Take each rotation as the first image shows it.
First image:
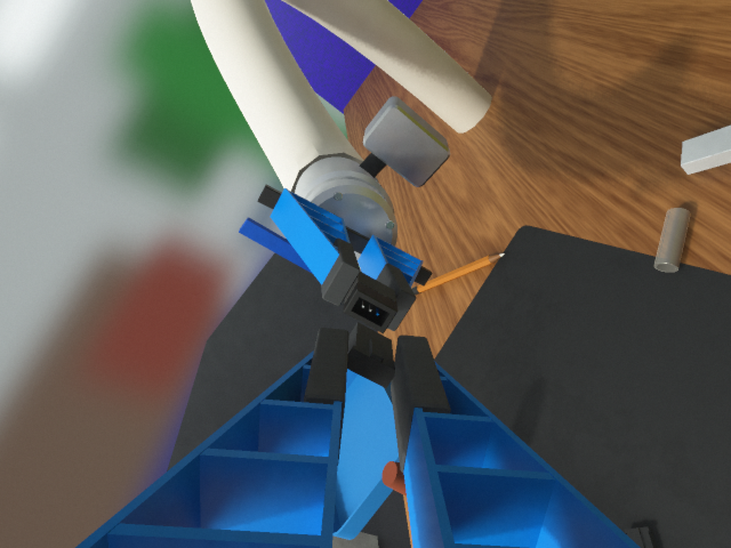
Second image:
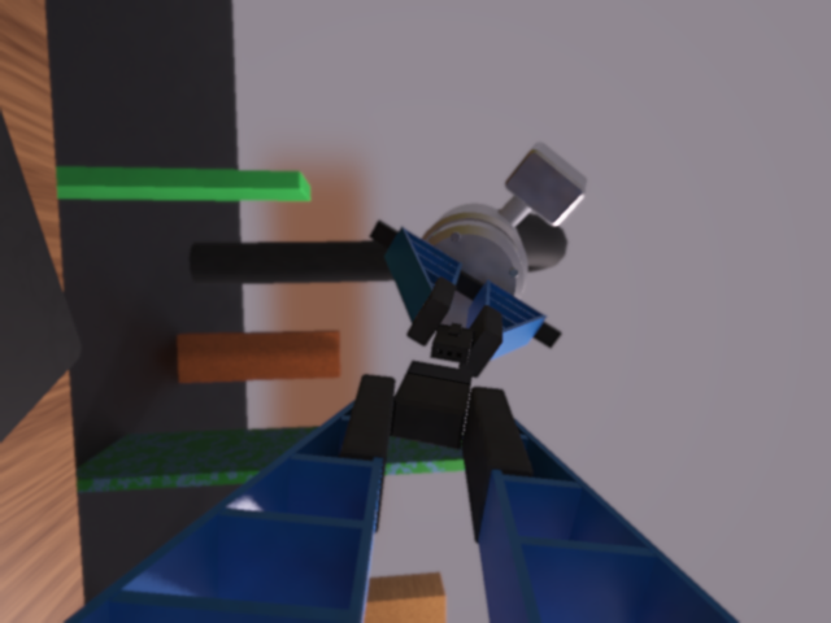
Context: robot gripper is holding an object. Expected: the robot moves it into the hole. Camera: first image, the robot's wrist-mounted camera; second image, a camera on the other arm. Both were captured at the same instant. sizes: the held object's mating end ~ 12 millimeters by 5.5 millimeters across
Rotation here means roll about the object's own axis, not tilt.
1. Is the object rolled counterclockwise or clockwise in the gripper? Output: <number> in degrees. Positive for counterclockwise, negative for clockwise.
-24
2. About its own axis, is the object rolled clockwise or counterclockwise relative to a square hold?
clockwise
